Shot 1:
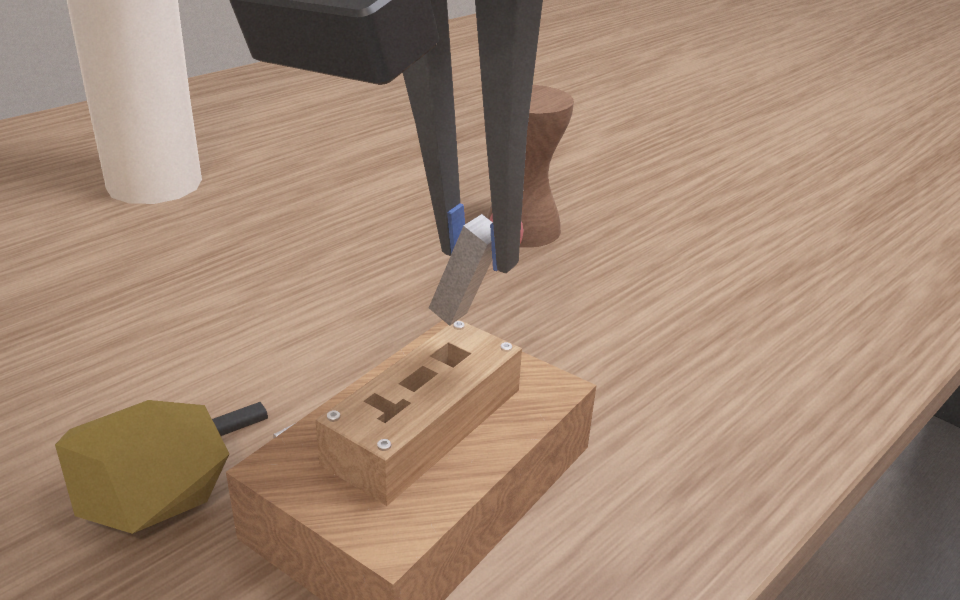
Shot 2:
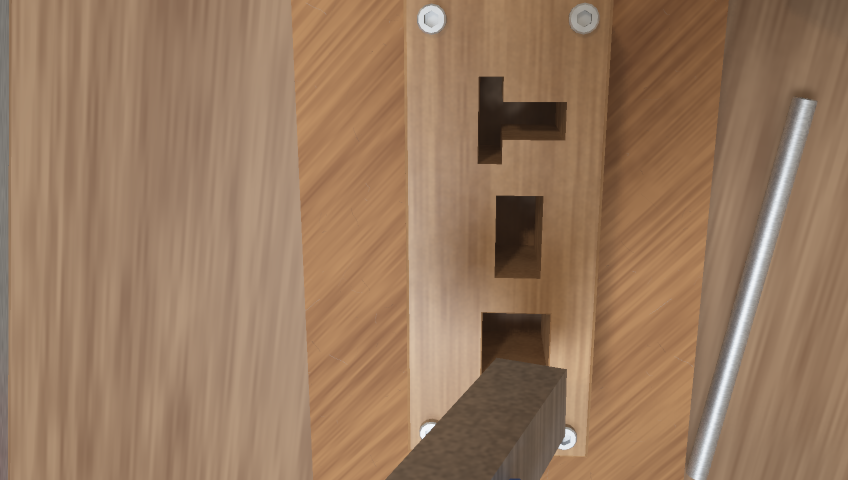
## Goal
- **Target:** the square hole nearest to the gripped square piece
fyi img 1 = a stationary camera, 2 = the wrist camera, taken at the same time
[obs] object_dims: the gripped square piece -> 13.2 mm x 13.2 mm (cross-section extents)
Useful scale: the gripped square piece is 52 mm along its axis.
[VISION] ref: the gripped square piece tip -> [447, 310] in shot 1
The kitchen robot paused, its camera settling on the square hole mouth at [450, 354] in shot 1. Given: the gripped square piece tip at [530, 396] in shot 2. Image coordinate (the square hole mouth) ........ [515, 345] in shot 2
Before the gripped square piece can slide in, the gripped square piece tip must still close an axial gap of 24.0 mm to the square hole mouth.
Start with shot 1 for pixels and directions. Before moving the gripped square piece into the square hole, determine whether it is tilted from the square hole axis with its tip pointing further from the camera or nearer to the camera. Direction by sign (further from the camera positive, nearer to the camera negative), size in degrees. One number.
+12
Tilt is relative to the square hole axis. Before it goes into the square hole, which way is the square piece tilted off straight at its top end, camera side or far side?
Camera side
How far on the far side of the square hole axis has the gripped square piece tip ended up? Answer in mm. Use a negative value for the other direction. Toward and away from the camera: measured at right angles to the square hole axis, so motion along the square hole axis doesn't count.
+1.1
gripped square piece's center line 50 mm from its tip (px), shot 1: [483, 232]
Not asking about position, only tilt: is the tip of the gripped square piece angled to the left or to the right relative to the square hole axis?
left
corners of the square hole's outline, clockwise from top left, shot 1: [429, 355], [448, 342], [471, 353], [453, 367]
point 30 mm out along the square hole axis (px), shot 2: [520, 412]
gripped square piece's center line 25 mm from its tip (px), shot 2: [480, 464]
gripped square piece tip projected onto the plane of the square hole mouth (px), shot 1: [446, 353]
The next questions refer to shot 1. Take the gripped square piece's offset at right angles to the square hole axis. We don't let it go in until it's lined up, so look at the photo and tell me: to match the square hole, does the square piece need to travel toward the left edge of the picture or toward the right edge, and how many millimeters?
Toward the right edge, 1.7 mm
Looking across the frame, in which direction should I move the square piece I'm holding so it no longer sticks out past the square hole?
To the right.
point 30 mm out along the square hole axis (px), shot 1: [451, 301]
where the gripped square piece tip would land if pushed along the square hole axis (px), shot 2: [525, 344]
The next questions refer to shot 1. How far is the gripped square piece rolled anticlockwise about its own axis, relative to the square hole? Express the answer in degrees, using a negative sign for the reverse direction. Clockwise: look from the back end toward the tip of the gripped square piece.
+1
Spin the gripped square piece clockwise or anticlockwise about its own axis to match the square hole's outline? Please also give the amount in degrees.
clockwise, 1 degree
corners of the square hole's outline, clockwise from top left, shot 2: [482, 313], [550, 314], [548, 377], [481, 375]
